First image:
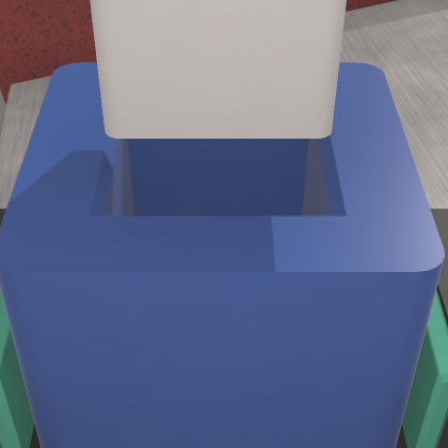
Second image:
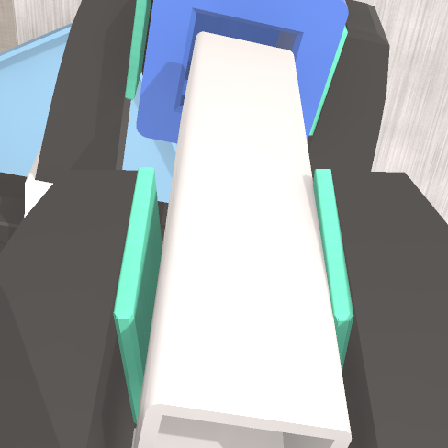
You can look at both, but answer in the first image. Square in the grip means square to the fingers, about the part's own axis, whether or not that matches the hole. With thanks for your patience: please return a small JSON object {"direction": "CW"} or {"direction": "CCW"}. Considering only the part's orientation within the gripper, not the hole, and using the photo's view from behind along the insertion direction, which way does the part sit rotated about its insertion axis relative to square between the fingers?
{"direction": "CW"}
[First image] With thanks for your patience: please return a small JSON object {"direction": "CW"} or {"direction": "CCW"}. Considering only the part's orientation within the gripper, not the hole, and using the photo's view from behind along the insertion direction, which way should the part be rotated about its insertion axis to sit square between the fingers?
{"direction": "CCW"}
